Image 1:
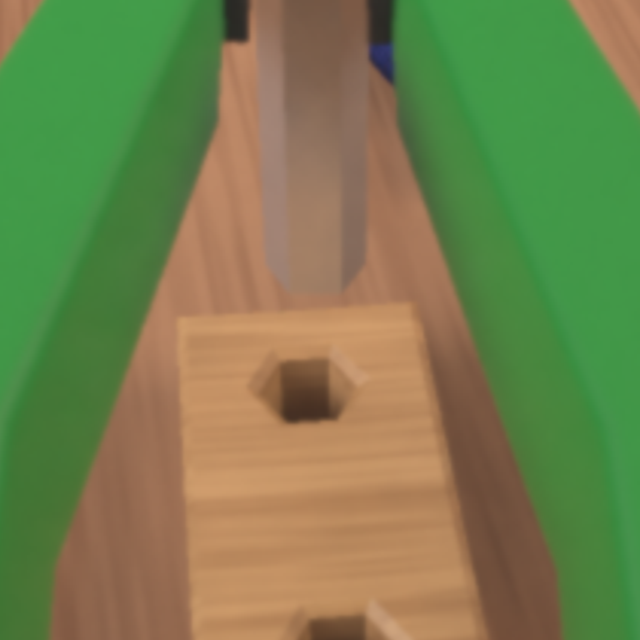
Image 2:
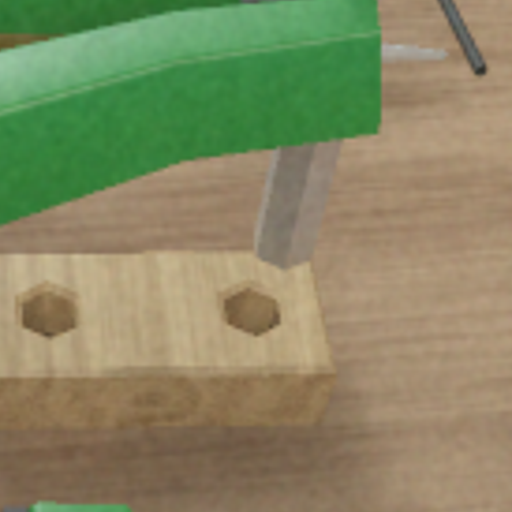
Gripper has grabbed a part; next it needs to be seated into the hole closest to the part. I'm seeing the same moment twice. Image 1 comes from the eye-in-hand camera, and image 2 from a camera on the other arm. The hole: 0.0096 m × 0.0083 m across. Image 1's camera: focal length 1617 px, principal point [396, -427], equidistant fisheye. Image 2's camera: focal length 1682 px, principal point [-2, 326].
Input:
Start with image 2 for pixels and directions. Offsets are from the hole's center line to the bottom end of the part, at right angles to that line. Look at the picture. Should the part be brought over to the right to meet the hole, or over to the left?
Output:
left
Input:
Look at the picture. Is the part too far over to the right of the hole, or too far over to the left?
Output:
right
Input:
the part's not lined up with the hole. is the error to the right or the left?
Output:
to the right
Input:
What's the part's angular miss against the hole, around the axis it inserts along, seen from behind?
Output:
5 degrees clockwise
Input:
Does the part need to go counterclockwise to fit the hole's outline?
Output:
Yes
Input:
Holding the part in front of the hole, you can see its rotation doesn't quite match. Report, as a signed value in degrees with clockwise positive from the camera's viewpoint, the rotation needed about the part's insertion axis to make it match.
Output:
-5 degrees
